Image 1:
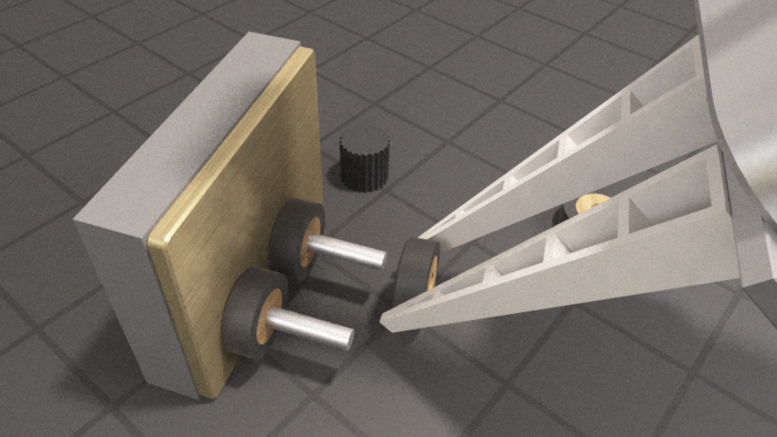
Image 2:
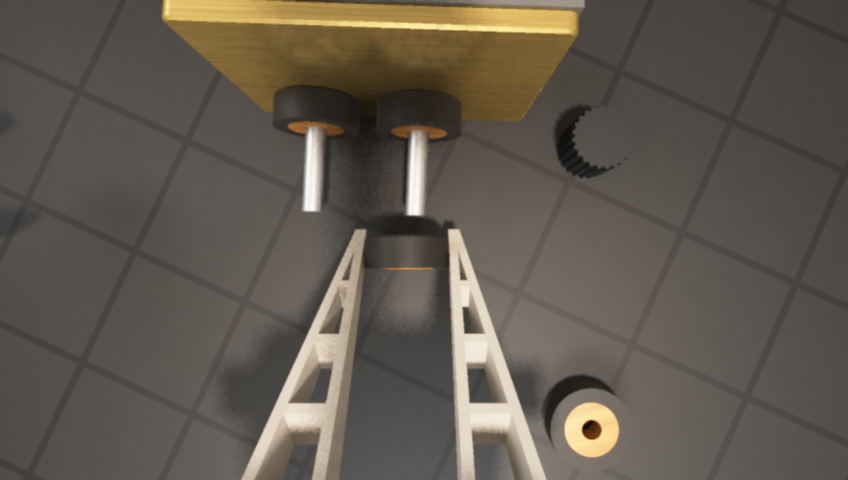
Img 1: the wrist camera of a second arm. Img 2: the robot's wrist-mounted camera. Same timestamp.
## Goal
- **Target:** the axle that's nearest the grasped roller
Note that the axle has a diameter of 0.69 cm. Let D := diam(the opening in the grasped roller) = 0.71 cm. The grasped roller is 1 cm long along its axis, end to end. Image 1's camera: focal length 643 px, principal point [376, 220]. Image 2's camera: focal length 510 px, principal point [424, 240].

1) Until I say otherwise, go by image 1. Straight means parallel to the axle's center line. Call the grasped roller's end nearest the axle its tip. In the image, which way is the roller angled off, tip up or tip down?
Tip down

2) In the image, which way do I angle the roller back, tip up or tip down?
Tip up

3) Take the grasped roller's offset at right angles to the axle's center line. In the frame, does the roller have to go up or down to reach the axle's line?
It has to go up in the frame.

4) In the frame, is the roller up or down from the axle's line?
It's down from the line in the frame.
